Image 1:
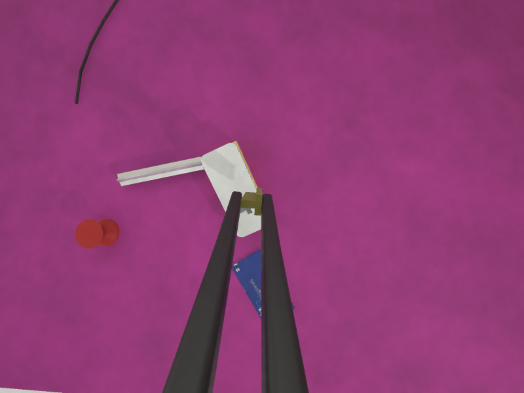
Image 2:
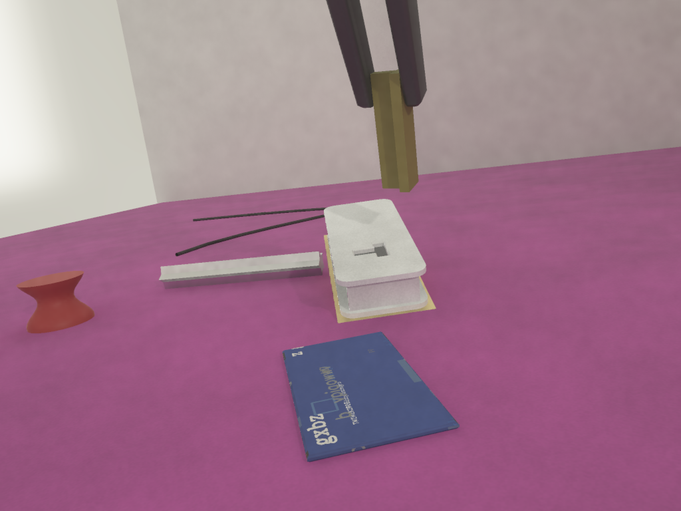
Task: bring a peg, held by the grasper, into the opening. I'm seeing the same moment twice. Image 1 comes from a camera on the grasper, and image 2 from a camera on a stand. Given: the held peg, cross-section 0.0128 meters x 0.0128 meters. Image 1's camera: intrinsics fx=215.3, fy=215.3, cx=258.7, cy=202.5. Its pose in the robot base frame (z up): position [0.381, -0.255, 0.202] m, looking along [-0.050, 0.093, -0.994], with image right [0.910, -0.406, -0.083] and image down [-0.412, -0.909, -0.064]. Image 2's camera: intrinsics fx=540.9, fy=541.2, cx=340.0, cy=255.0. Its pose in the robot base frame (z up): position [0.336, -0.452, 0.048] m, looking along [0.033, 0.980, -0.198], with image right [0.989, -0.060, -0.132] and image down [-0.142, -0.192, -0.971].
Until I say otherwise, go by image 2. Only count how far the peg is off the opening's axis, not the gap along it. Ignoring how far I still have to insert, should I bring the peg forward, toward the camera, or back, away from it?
I should bring it forward.
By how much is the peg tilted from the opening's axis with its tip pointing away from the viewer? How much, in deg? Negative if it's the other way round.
0.1
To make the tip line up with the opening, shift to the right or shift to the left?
Left
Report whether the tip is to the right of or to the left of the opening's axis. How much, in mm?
14.0 mm right
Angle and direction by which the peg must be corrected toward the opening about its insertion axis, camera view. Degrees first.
29.0° counterclockwise
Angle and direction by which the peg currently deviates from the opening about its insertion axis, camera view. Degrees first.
29.0° clockwise
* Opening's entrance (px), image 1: [242, 209]
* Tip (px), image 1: [253, 195]
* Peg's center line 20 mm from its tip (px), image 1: [252, 198]
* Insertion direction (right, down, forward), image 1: [-0.02, -0.15, 0.99]
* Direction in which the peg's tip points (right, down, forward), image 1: [0.00, -0.16, 0.99]
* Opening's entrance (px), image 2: [370, 250]
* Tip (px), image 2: [399, 186]
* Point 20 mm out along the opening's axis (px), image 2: [365, 204]
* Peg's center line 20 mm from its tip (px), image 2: [394, 138]
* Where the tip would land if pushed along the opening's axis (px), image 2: [402, 235]
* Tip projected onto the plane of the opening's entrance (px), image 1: [253, 192]
